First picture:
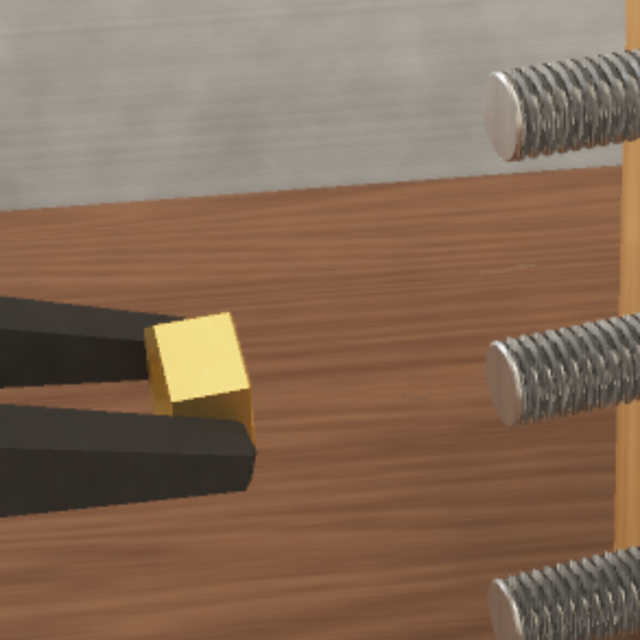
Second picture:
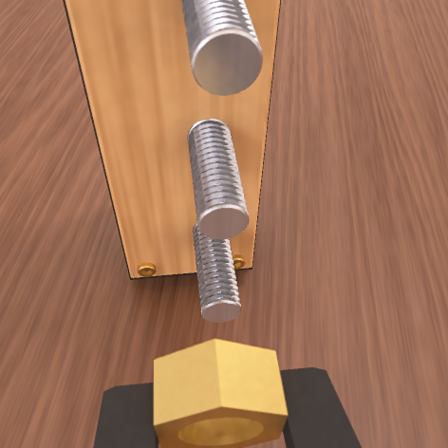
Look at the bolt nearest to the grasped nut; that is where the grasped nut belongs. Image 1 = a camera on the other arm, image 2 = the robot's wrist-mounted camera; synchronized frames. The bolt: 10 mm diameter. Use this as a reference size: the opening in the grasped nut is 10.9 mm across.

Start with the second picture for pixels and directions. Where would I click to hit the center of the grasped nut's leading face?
(214, 368)

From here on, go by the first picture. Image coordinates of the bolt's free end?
(501, 384)

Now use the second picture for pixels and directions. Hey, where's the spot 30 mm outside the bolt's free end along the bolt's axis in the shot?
(249, 381)

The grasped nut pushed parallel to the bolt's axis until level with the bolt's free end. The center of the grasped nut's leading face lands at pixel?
(196, 214)

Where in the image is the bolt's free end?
(223, 224)

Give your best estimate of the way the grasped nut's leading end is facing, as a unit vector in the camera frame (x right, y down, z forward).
[-0.07, -0.75, 0.66]

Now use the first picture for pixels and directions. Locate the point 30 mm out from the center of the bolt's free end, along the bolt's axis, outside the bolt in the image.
(241, 438)

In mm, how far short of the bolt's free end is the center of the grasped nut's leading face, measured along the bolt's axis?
29.0 mm

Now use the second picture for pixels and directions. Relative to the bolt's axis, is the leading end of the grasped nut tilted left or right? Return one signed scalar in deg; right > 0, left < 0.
+1

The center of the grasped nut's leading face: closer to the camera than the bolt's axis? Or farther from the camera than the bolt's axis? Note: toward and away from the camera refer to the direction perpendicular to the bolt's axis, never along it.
closer

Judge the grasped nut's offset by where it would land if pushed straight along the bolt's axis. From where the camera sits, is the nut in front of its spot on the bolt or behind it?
in front

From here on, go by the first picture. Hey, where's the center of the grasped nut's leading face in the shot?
(236, 386)

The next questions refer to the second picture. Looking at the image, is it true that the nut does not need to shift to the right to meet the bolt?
No

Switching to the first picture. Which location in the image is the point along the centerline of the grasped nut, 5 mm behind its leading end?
(192, 394)

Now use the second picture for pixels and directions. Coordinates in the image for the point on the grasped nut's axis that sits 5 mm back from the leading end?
(218, 404)

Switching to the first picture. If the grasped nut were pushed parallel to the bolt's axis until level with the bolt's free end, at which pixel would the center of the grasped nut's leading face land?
(483, 337)

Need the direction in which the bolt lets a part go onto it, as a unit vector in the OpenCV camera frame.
[0.96, -0.15, 0.23]
